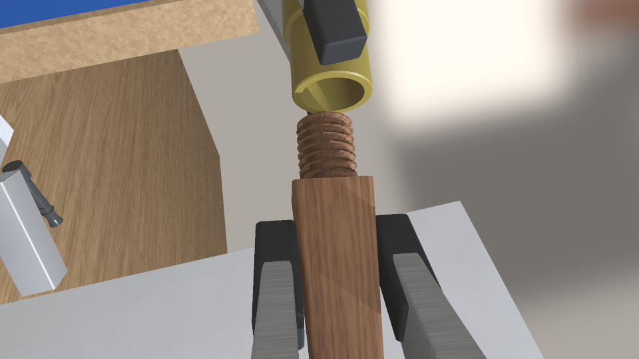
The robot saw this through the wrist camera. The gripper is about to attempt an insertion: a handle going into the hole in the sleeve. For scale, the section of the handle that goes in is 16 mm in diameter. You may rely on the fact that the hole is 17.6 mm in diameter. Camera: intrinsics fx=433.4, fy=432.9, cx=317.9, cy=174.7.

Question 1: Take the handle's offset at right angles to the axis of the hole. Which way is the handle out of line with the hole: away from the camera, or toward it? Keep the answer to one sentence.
It is out of line away from the camera.

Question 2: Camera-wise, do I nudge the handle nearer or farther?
nearer

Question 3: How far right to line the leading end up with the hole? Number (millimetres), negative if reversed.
+3.1

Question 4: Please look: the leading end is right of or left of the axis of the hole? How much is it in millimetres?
Left, 3.1 mm

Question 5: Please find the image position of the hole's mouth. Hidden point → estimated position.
(332, 95)

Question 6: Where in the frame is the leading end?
(324, 124)

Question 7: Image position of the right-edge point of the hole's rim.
(364, 92)

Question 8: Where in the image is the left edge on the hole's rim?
(301, 98)

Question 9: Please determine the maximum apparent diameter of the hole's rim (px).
64 px

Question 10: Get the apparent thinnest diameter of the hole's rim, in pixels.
33 px

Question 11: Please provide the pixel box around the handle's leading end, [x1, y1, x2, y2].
[298, 111, 349, 135]

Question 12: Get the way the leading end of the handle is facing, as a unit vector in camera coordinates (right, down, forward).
[-0.07, -0.93, 0.35]

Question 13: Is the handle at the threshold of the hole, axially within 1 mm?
No

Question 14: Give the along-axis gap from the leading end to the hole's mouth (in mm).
6.1 mm

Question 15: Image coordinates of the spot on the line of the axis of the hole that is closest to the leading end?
(334, 115)

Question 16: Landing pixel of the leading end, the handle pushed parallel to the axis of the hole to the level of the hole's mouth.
(322, 104)

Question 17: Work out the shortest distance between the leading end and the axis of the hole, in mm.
5.6 mm
